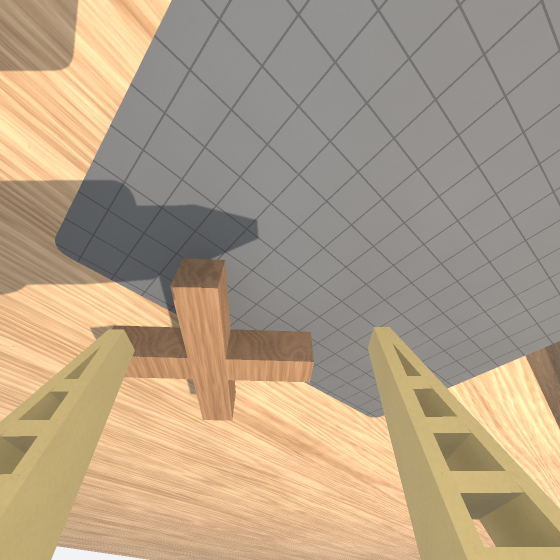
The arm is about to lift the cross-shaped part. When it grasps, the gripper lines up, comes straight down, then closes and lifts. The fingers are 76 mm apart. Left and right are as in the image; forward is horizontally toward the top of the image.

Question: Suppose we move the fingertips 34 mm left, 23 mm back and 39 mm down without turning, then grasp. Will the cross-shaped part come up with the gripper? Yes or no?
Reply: No
